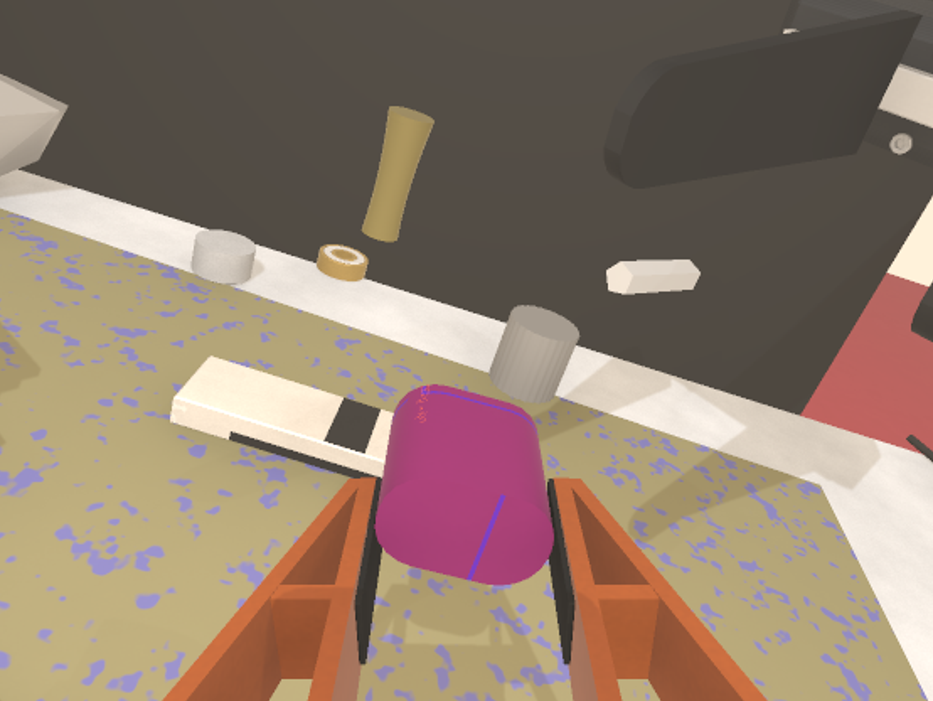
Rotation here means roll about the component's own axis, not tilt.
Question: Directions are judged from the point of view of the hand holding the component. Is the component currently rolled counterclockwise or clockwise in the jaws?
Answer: Clockwise
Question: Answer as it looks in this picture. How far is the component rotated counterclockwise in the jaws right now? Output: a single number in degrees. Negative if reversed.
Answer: -17
